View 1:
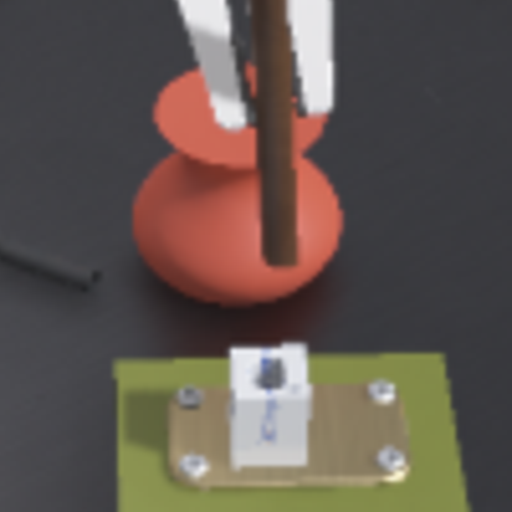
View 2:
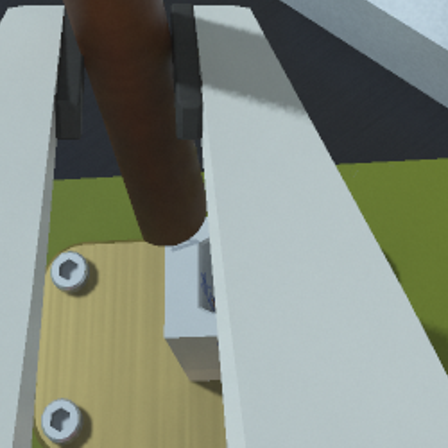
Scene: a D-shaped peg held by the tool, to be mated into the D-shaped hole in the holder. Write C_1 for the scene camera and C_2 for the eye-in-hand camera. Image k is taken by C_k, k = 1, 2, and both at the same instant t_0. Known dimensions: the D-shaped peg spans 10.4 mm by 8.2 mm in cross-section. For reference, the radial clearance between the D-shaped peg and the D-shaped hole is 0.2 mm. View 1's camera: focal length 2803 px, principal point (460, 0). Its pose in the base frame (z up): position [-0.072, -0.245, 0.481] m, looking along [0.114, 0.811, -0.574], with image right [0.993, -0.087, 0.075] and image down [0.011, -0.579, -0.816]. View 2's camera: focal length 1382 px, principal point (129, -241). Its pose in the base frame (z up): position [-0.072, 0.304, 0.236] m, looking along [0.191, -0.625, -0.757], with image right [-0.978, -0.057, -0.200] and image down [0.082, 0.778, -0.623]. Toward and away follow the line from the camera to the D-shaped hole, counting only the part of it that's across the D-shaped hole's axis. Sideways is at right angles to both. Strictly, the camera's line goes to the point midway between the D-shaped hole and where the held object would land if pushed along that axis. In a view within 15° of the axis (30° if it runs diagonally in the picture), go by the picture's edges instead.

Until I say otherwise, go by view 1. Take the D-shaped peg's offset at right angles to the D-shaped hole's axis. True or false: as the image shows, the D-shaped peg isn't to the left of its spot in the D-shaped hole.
True
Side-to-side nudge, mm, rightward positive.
-2 mm
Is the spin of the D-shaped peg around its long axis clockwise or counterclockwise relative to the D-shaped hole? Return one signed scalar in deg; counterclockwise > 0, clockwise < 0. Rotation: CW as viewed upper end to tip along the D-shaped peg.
1
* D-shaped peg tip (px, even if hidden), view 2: (166, 206)
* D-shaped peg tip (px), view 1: (284, 255)
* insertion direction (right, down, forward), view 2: [0.20, 0.62, 0.76]
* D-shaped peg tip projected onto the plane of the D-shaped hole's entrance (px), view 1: (279, 364)
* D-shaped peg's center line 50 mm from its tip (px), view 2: (111, 14)
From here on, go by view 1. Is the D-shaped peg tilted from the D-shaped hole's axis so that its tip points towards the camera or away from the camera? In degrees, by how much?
0°
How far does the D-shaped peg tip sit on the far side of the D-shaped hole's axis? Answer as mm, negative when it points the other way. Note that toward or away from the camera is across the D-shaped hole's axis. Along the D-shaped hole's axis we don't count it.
3
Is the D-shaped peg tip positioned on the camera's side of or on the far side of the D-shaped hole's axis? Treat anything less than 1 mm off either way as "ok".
far side
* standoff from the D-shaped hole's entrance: 33 mm
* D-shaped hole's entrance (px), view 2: (223, 274)
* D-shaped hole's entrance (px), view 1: (270, 372)
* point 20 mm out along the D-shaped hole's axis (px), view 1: (273, 307)
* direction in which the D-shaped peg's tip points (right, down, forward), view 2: [0.13, 0.63, 0.77]
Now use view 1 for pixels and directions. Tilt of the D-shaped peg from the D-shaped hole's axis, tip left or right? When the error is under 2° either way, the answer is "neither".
right
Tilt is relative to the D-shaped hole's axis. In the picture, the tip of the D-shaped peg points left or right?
right
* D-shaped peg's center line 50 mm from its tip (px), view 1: (277, 79)
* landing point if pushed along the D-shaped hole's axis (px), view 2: (208, 293)
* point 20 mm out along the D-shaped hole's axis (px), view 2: (200, 223)
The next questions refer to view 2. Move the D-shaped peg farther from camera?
Yes
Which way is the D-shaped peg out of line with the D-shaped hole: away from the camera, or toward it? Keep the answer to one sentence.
It is out of line toward the camera.
